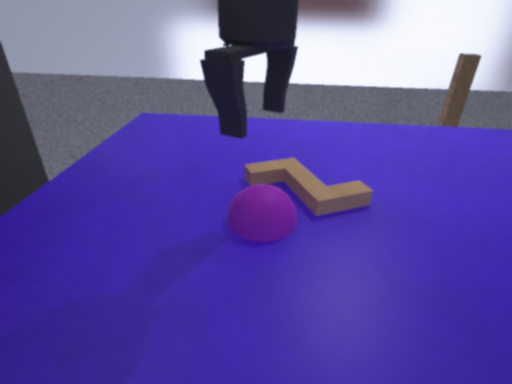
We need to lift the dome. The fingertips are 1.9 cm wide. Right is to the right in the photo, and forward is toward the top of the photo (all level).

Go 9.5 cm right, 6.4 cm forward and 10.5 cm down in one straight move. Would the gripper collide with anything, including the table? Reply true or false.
true
